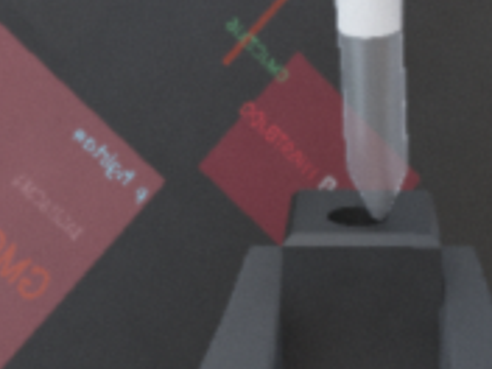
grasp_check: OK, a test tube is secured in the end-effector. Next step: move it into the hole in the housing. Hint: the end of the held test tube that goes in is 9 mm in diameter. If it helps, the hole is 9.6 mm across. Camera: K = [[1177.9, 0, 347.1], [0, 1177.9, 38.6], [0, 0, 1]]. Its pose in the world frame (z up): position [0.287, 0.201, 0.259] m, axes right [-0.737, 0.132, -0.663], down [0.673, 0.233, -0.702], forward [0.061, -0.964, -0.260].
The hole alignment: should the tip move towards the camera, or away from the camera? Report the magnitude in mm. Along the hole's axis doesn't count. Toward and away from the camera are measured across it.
1.9 mm away
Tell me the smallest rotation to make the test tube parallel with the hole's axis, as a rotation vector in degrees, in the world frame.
[7, -4, 6]
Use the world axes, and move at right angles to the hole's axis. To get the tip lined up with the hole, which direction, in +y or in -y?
-y
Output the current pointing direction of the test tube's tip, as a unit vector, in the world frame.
[0.61, -0.10, -0.78]
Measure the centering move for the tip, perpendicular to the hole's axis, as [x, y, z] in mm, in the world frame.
[2.4, -2.4, 2.0]
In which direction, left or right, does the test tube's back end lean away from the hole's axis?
left
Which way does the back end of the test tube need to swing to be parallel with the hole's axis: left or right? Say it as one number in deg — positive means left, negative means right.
-2.9
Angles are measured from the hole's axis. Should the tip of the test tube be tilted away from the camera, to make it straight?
No
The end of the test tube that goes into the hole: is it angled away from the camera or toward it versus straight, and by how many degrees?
Away from the camera, 9.4°
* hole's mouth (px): [357, 216]
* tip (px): [380, 215]
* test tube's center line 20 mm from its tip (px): [373, 94]
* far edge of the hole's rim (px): [357, 206]
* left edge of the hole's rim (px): [326, 215]
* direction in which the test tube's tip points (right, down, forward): [0.06, 0.94, 0.34]
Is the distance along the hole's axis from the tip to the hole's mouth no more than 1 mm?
yes
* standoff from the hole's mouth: 0.8 mm
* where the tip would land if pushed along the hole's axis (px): [380, 220]
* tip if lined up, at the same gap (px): [357, 211]
